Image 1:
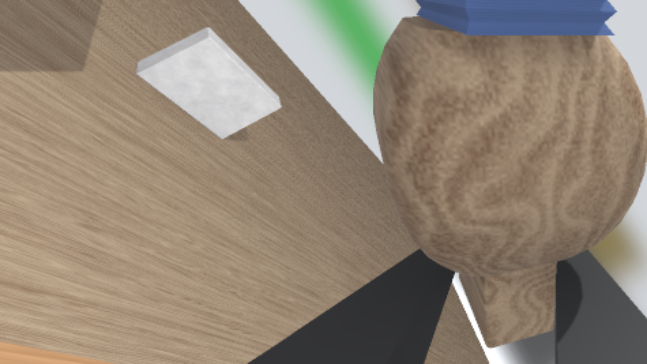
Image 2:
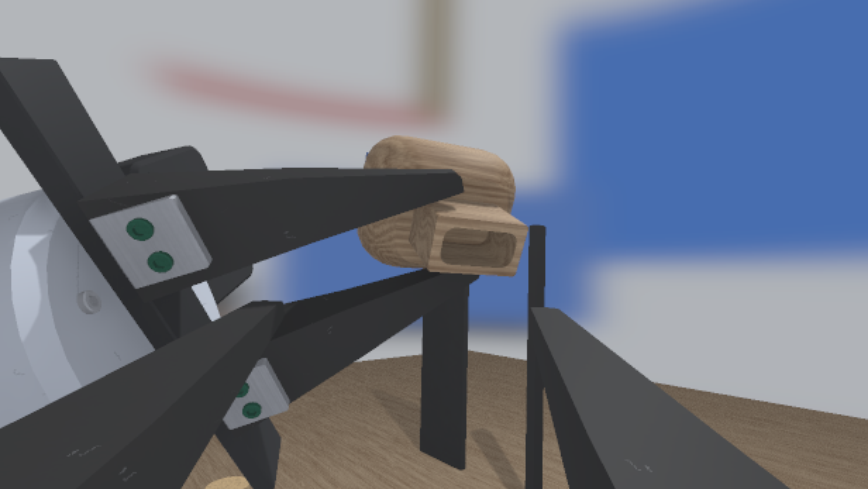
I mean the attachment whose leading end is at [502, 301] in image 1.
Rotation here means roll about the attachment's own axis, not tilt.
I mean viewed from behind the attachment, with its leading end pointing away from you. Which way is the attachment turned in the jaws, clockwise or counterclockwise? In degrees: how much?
Counterclockwise, 25°

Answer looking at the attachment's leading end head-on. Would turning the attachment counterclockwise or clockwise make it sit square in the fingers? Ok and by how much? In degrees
Counterclockwise, 25°

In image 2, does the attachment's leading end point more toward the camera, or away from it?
Toward

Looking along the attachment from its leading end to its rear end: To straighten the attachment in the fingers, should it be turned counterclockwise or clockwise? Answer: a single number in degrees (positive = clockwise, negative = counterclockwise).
-25
